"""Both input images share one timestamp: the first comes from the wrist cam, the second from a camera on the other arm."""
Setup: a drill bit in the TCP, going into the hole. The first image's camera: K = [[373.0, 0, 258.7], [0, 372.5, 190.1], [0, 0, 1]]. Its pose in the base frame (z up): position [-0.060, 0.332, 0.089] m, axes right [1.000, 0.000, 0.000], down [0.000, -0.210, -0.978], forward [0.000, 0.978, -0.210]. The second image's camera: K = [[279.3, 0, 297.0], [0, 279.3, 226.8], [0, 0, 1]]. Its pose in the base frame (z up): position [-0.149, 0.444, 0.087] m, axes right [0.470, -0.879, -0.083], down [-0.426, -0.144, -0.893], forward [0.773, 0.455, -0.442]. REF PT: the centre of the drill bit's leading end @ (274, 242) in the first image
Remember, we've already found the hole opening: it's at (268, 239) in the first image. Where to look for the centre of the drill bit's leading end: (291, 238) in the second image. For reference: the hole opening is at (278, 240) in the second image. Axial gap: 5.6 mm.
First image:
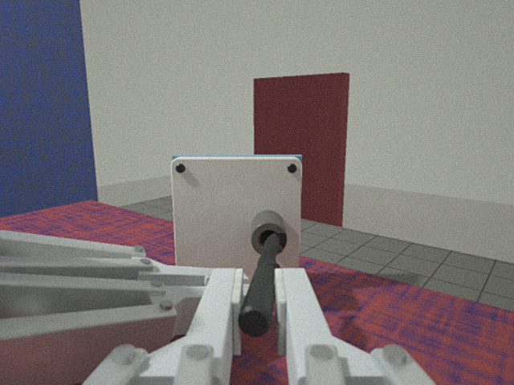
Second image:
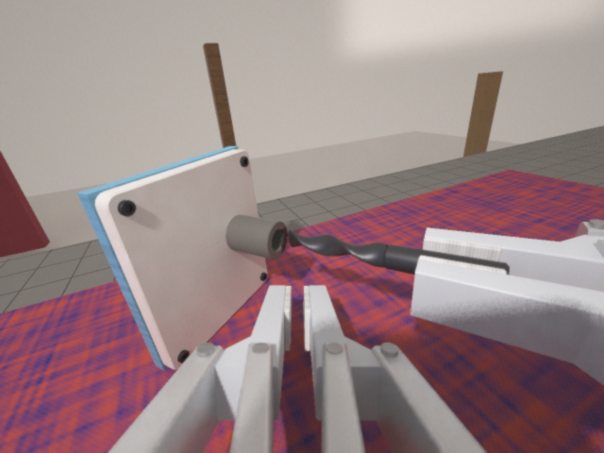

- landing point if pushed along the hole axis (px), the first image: (274, 238)
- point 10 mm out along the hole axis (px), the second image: (296, 244)
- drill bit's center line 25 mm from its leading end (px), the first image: (270, 258)
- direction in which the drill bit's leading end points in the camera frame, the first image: [0.11, -0.14, 0.98]
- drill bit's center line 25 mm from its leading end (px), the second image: (339, 247)
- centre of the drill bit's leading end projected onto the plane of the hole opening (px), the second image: (280, 236)
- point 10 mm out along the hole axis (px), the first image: (269, 246)
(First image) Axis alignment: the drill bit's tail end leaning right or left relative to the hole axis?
left
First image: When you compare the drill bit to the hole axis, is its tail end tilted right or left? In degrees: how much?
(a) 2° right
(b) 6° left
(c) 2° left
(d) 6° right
b
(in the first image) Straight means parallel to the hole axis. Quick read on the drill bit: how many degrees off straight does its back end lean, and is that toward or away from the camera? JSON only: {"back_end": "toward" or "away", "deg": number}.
{"back_end": "toward", "deg": 5}
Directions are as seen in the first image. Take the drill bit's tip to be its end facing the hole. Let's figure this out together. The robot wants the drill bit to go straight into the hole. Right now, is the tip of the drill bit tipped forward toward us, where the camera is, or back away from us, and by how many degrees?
Back away from us, 5 degrees.
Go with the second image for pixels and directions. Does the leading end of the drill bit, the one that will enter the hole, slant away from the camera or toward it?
away
